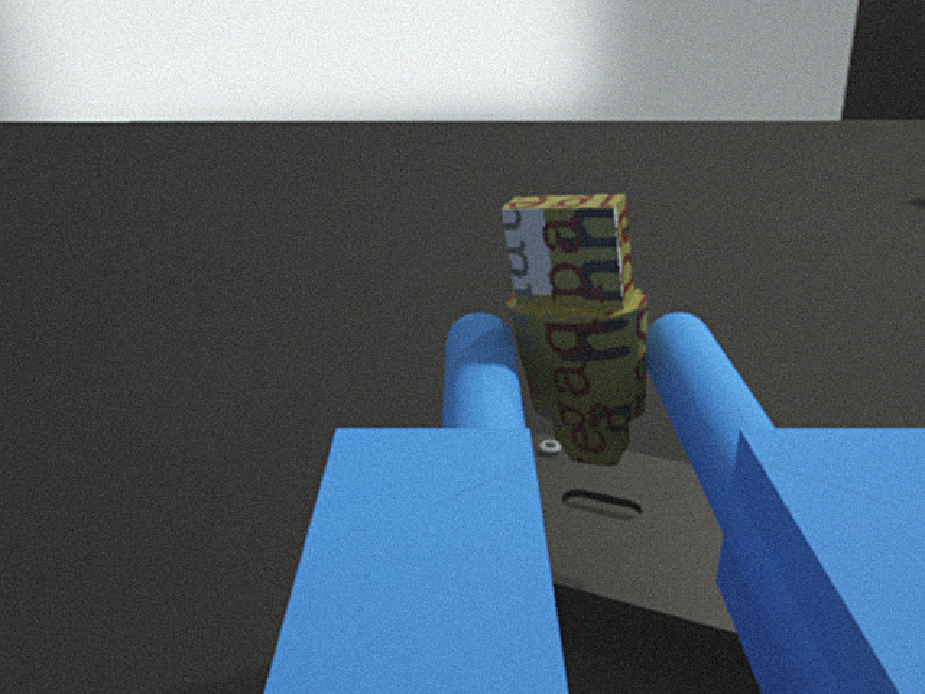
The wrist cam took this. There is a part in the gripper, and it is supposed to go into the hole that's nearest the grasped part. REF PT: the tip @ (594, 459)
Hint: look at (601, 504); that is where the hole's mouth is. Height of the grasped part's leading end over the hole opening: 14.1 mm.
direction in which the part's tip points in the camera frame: [0.17, 0.88, 0.44]
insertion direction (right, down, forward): [0.04, 0.91, 0.42]
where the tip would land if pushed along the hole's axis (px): (592, 526)
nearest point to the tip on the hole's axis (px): (603, 439)
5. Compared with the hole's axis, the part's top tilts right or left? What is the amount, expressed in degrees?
left, 7.0 degrees
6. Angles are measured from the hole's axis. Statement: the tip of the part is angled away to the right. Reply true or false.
true
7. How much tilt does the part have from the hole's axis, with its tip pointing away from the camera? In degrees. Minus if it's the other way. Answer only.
+2.9
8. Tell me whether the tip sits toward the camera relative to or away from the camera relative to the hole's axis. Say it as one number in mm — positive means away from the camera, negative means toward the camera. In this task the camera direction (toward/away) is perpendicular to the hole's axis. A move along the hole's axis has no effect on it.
-7
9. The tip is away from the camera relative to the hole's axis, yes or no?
no
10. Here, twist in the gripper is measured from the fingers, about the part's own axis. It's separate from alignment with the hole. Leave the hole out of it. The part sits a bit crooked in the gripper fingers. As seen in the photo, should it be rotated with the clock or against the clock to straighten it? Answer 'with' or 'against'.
against
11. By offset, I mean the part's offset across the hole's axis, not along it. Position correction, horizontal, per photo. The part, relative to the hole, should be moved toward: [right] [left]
Right
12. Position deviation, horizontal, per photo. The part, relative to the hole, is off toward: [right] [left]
Left
